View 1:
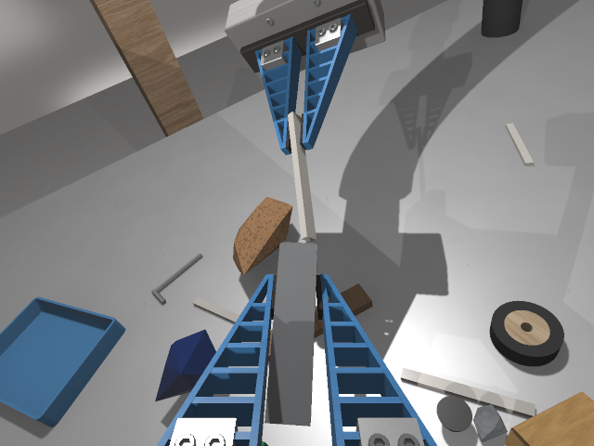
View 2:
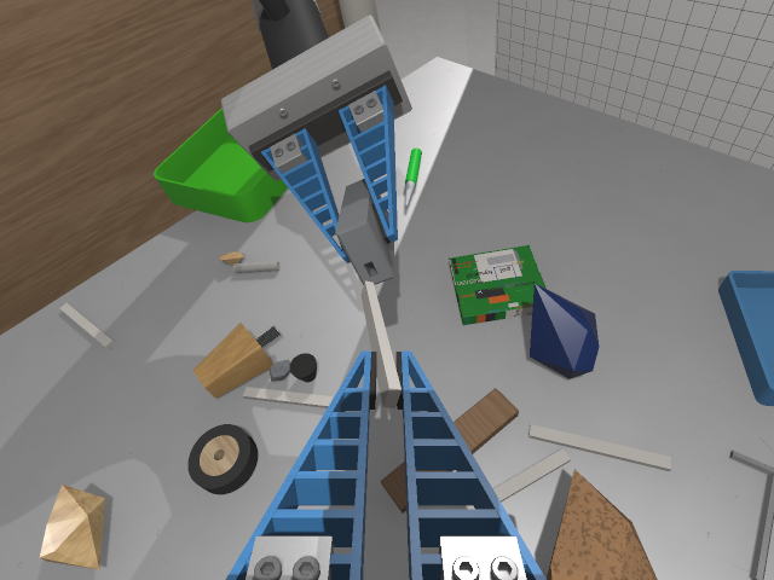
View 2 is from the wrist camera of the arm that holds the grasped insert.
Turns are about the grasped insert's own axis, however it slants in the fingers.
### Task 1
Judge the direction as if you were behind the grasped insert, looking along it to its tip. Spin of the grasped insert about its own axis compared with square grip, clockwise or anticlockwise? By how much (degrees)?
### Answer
15.4° clockwise

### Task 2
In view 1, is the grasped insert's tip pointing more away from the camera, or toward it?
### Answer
toward
